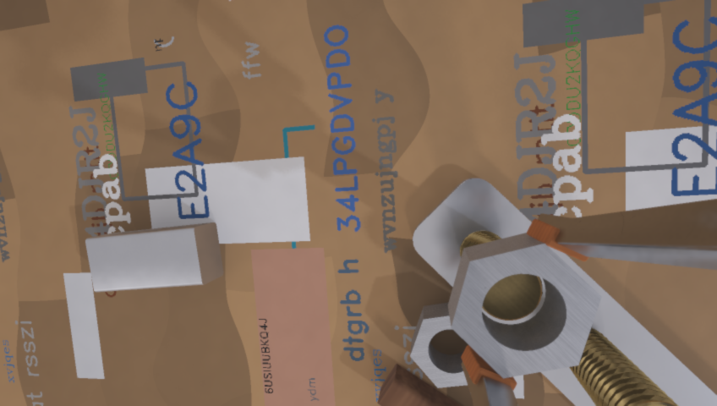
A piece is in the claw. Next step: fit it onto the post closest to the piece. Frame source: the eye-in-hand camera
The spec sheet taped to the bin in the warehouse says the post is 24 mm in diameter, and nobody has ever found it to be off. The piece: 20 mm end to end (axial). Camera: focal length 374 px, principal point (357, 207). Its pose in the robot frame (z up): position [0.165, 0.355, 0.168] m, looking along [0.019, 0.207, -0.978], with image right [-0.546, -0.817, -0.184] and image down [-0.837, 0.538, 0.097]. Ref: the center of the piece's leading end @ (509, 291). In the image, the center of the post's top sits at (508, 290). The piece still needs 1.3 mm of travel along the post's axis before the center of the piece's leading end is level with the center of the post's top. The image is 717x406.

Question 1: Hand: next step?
It's lined up and straight, so push it straight on.
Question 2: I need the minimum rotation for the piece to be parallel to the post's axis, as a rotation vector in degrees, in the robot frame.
[0, 0, 0]
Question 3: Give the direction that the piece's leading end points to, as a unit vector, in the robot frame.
[0.00, 0.00, -1.00]
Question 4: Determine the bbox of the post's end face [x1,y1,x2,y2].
[477, 261, 540, 319]
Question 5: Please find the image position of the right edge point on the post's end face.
(540, 292)
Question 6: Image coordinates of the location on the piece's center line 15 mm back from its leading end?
(519, 306)
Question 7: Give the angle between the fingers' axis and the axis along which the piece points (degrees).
12
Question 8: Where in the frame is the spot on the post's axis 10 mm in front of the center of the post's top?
(514, 299)
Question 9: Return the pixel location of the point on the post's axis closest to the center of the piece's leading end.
(509, 291)
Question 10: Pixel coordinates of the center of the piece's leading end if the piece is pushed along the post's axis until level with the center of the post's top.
(508, 290)
